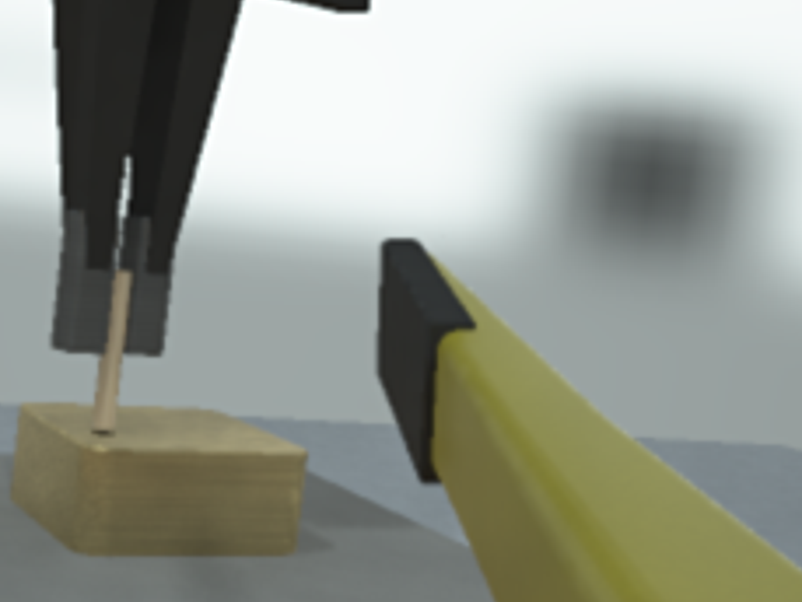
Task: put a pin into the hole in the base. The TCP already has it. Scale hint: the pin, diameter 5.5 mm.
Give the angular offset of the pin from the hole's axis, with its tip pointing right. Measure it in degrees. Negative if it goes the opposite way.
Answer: -0.3

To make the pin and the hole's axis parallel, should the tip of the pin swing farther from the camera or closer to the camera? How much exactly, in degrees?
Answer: Can't tell exactly from this view: probably between 17.0 degrees closer and 13.0 degrees farther. A closer look or another angle would help.

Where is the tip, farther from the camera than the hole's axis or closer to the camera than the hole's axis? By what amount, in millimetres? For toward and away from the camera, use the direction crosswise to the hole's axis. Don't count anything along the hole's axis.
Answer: Can't tell exactly from this view: somewhere between 11.0 mm closer and 8.0 mm farther. I'd look again from closer, or from another side.

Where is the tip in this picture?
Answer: (103, 427)

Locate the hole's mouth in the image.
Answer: (102, 432)

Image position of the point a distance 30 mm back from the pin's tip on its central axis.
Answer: (117, 301)

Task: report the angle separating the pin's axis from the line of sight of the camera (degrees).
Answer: 80.3 degrees

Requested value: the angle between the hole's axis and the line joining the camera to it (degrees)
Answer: 79.8 degrees

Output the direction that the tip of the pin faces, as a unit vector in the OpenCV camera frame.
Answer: [-0.12, 0.99, 0.08]

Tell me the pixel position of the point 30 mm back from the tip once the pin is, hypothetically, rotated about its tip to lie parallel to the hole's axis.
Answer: (116, 301)

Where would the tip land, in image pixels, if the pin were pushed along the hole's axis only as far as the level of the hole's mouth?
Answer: (102, 432)
